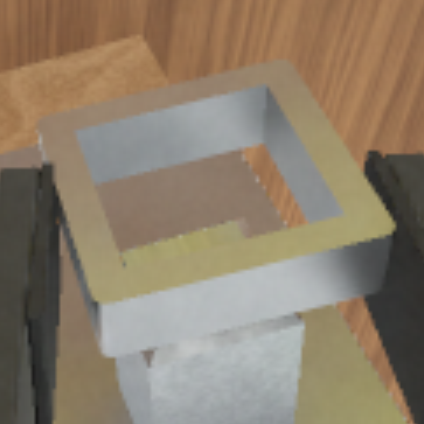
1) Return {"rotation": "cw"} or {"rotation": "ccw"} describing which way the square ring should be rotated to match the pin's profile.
{"rotation": "ccw"}
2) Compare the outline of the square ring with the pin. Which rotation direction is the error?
Clockwise
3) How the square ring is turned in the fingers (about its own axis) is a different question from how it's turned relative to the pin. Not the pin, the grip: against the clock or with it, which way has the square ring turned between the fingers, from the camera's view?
against
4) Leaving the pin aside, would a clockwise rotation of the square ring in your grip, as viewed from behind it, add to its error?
No
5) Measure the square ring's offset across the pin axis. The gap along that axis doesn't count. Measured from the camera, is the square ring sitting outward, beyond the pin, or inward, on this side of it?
Outward
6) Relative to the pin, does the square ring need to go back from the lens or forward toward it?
Forward toward the lens, 8.1 mm.
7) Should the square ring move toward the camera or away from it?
toward
